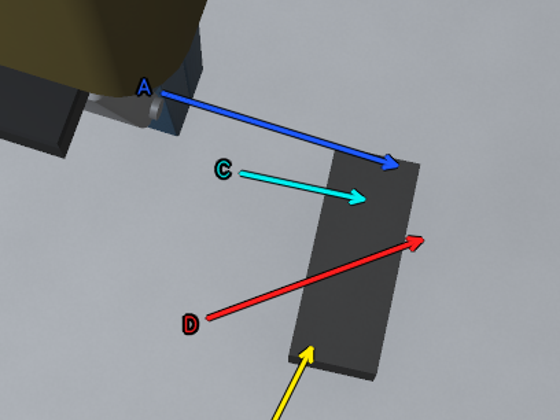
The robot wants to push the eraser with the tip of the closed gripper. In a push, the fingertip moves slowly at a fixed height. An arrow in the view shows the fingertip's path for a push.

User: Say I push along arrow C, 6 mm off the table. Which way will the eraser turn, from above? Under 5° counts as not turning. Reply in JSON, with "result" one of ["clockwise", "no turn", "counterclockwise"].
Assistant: {"result": "clockwise"}

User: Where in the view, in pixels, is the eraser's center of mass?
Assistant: (354, 263)

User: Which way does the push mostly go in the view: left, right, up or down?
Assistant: right

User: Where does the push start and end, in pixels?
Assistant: From (241, 173) to (362, 199)
